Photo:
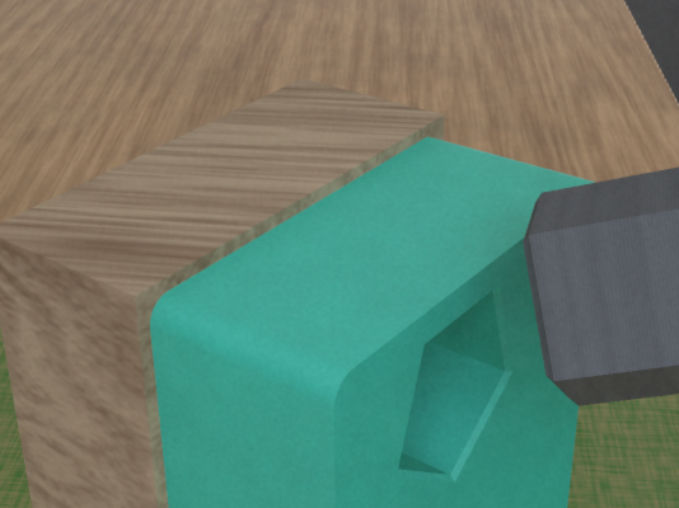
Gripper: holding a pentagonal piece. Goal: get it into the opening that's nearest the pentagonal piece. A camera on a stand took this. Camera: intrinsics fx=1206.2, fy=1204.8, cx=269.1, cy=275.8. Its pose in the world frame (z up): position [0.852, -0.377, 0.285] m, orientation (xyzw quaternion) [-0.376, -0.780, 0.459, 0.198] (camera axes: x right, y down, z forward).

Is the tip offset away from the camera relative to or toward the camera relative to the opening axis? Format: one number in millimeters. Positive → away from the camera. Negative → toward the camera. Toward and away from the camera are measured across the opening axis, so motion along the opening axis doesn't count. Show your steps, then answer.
Tip at x=547, y=302, opening at x=459, y=392
Gap along the axis ≈ 13.7 mm
Pushed straight in, it lands at x=472, y=276
Its miss has a component of 29.0 px toward the camera
Scale that way ≈ 2.55 px/mm
Offset = 29.0 / 2.55 = 11.4 mm
Answer: -11.4

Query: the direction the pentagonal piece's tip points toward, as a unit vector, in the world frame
[0.42, -0.86, -0.29]

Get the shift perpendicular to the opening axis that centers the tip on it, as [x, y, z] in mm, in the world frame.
[2.2, 0.0, -21.9]

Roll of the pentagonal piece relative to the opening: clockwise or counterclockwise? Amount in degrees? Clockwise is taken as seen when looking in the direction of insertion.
clockwise, 6°

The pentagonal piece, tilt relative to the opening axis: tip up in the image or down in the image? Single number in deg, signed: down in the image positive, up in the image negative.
+29

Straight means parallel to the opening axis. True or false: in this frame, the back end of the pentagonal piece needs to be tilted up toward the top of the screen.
False

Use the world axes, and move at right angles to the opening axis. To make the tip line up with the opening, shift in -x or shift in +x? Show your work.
Move down in the image ≈ 18.9 mm, along [0.60, 0.00, -0.80]
Move away from the camera ≈ 11.3 mm, along [-0.80, 0.00, -0.60]
x: 18.9 × 0.6 + 11.3 × -0.8 = 2.3 mm
Answer: +x

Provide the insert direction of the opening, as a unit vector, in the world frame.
[0.00, -1.00, 0.00]

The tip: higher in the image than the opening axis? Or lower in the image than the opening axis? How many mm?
higher, 18.9 mm

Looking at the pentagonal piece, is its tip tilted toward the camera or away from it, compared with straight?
toward

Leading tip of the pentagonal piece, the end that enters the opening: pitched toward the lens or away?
Toward the lens

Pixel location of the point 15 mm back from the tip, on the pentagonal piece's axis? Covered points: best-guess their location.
x=646, y=287

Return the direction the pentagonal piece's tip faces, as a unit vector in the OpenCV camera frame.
[-0.92, 0.16, 0.36]

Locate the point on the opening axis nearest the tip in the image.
x=530, y=421

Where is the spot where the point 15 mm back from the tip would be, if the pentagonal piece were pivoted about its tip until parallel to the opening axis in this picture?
x=637, y=333

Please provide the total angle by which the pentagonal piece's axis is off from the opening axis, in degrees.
30°
